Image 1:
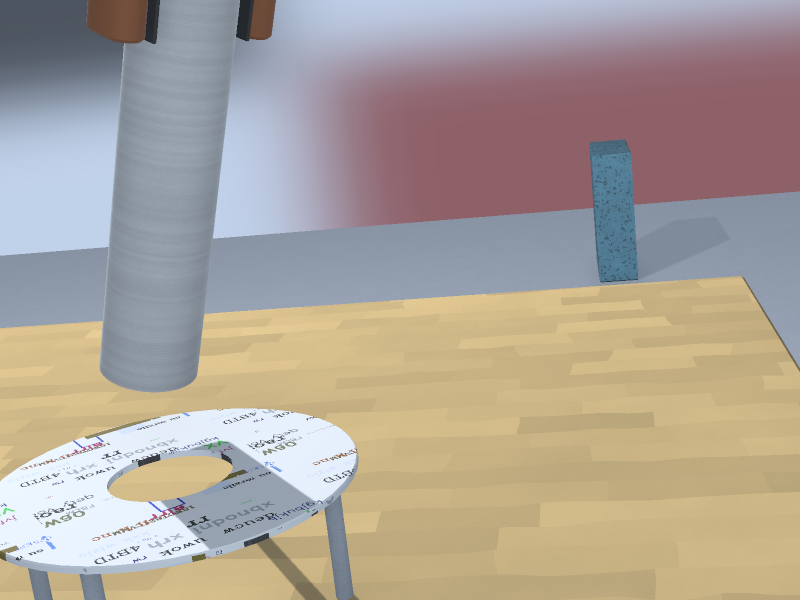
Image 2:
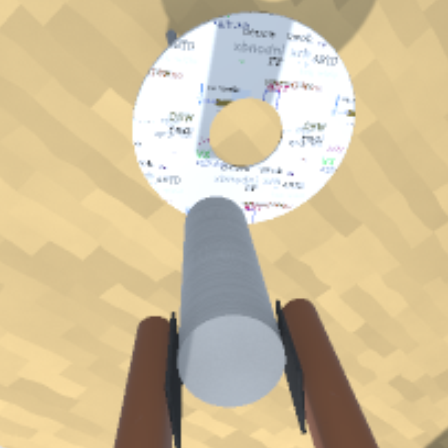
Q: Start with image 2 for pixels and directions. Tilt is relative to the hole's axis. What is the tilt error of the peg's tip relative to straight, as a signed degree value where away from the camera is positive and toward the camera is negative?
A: +18°
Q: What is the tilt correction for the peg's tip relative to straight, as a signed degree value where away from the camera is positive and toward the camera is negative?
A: -18°
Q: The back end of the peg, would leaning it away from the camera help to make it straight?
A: Yes
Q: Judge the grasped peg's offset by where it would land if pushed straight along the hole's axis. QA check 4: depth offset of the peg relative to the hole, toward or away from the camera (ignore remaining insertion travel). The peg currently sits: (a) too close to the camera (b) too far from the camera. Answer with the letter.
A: b
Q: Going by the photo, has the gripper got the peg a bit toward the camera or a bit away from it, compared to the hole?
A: A bit away from the camera, 30.6 mm.
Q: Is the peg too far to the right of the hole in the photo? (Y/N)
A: N
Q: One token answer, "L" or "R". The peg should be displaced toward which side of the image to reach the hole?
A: R
